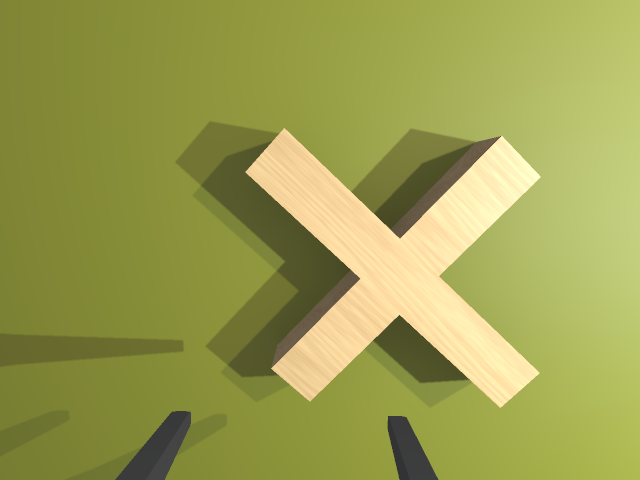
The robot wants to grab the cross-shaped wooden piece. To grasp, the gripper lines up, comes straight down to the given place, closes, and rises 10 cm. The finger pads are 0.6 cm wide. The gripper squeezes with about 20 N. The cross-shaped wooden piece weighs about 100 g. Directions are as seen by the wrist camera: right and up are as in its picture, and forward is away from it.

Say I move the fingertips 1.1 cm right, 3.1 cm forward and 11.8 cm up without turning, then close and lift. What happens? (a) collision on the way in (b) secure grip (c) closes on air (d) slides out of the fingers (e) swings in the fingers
c

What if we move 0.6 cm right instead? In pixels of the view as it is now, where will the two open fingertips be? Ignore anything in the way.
[207, 416] and [403, 421]

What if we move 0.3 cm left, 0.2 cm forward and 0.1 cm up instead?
[184, 412] and [377, 416]

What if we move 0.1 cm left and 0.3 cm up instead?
[189, 409] and [386, 413]

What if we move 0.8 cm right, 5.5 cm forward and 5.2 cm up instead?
[246, 261] and [383, 264]

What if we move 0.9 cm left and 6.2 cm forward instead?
[217, 358] and [349, 361]

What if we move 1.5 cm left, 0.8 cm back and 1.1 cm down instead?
[137, 461] and [347, 466]

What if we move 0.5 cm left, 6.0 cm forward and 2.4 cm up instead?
[222, 314] and [356, 317]
